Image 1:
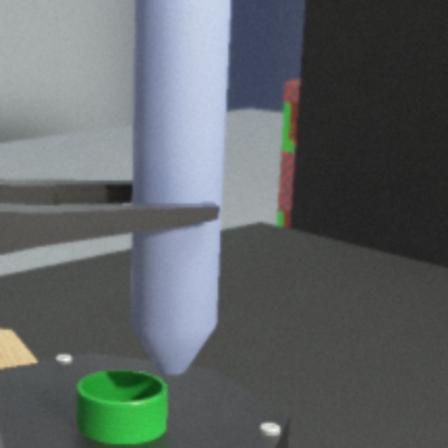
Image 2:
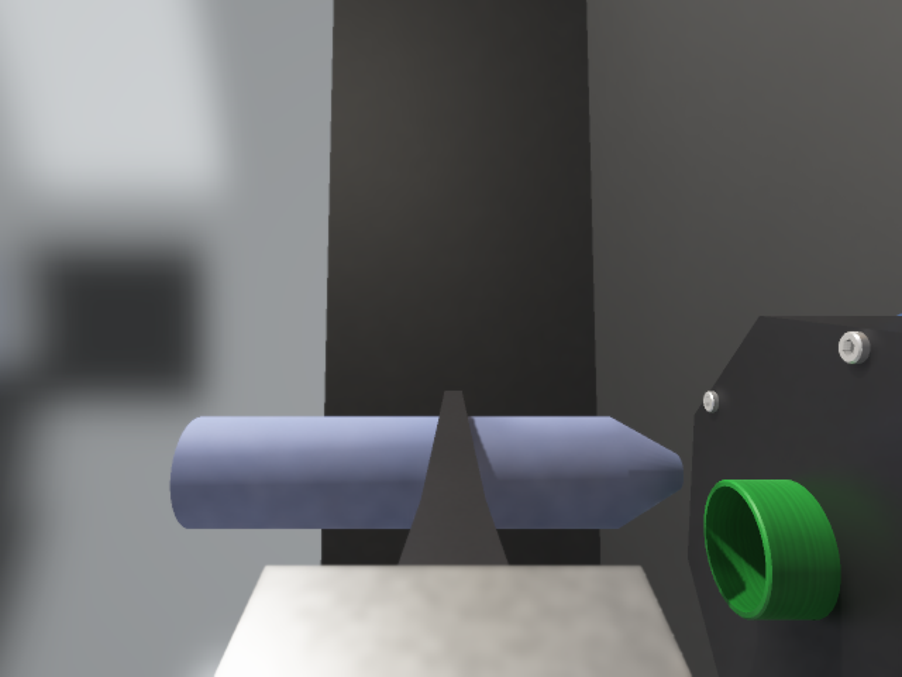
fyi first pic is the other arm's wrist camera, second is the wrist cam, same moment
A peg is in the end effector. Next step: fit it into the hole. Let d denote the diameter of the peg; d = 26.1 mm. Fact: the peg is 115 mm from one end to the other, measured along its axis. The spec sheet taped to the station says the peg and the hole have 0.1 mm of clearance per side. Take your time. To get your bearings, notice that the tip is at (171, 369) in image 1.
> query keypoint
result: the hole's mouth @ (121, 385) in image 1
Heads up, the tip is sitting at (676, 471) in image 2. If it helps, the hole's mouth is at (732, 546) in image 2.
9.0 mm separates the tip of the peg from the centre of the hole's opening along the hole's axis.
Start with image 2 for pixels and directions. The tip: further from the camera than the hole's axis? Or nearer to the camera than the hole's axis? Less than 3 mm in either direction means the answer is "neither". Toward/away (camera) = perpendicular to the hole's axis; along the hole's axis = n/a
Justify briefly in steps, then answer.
Image 2: tip at (676, 471), hole at (732, 546)
Image 1: tip at (171, 369), hole at (121, 385)
Let g be the gap along the axis, d the offset away from image 2's camera, and s the offset downward in image 2
s ≈ -16.7 mm
In image 2 it looks 9.5 mm out along the axis: 0.9 g + 0.43 d + 0.03 s = 9.5
In image 1 it looks 15.5 mm across the axis (right is positive): 0.64 d - 0.77 s = 15.5
Solving: g = 9.1 mm, d = 4.1 mm
=> Further
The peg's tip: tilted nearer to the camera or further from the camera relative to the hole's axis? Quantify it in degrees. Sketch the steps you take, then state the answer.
If it were straight, the peg would be seen about 68° from end-on
It's seen about 68° from end-on
Its tail end leans 68 - 68 = 0°
=> 0 deg
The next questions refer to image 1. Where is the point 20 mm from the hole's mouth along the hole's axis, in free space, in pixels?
(122, 328)
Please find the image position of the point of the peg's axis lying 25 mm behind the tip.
(173, 293)
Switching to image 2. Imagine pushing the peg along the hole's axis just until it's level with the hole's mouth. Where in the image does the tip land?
(713, 471)
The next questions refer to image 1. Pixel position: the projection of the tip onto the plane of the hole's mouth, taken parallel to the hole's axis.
(170, 395)
